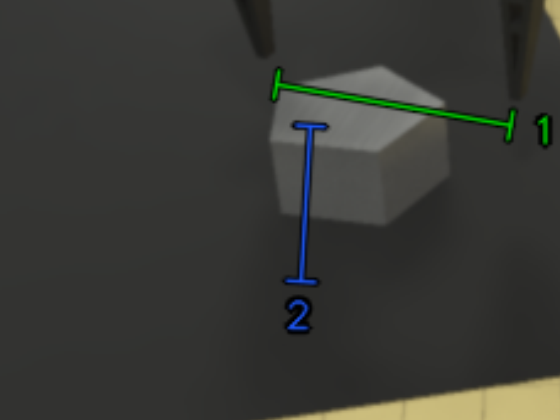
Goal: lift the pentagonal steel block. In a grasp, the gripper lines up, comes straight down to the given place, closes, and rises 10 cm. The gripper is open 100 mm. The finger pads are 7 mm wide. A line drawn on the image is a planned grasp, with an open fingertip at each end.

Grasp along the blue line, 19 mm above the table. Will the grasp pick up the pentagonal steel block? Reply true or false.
false
